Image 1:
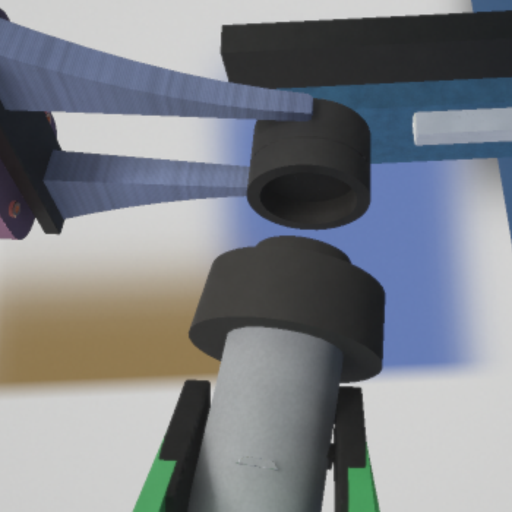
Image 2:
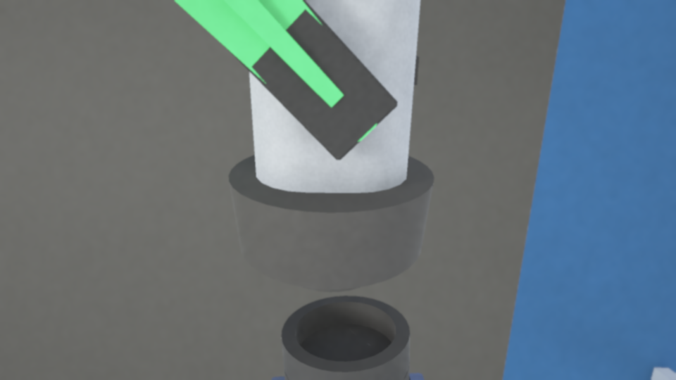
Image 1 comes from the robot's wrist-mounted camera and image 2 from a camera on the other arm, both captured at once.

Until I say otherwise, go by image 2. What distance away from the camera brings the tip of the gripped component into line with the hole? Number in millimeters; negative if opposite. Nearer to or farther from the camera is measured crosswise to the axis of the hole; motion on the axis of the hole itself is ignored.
0.4

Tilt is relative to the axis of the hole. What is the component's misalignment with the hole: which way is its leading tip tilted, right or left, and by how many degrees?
Left, 3 degrees

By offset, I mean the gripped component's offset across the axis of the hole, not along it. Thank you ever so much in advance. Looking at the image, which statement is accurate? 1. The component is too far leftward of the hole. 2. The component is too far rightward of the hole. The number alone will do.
1

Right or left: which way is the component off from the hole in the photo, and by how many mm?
Left, 3.2 mm

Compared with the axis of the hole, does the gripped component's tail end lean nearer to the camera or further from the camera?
nearer

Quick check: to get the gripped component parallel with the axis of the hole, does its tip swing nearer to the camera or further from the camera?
nearer
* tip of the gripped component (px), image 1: (303, 258)
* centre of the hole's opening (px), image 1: (308, 199)
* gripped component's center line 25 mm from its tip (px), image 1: (286, 348)
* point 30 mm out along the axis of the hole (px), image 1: (302, 295)
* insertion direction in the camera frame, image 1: [0.03, -0.82, 0.58]
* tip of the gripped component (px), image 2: (331, 262)
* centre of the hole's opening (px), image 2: (345, 328)
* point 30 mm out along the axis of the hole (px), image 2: (341, 228)
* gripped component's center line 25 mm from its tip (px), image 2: (331, 175)
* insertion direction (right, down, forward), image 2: [0.03, 0.96, 0.26]
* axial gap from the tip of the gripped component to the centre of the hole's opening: 20.6 mm
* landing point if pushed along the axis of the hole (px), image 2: (334, 329)
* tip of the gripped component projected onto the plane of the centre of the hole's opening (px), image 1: (307, 193)

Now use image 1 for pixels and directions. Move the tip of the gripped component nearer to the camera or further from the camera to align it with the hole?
further

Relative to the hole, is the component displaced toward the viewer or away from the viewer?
Toward the viewer
